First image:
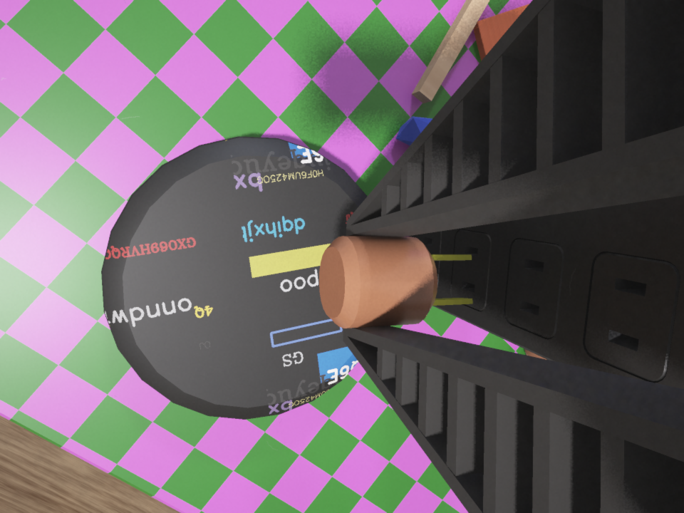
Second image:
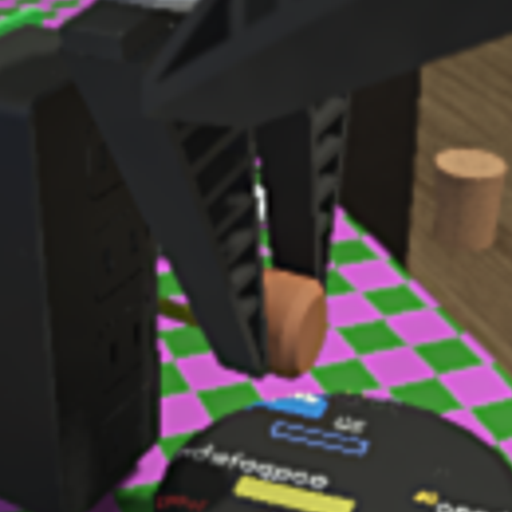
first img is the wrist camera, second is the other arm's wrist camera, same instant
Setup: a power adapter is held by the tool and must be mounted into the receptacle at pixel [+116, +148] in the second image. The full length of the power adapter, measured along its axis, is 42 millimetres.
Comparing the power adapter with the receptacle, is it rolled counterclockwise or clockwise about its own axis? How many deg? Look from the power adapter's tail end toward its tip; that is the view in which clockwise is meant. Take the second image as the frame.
Counterclockwise, 10.4°
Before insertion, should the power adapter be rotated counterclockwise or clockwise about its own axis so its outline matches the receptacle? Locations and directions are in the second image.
Clockwise
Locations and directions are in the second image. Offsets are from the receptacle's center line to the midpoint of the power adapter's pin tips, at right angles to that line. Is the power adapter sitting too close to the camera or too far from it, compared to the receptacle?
Too far
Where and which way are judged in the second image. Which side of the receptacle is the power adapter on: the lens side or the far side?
the far side
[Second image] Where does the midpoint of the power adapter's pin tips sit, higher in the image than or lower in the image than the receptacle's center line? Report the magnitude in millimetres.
Lower, 33.5 mm
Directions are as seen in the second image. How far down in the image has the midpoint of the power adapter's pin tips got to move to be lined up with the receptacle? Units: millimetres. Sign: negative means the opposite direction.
-33.5
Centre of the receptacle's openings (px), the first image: [626, 313]
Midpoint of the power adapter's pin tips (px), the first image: [466, 279]
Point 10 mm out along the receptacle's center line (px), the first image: [593, 315]
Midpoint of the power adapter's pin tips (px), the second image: [172, 292]
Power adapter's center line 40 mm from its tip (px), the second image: [305, 331]
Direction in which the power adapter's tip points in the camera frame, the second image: [-0.83, -0.26, 0.50]
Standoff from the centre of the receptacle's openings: 17.0 mm
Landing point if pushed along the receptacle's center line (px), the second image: [120, 277]
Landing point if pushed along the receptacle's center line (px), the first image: [513, 277]
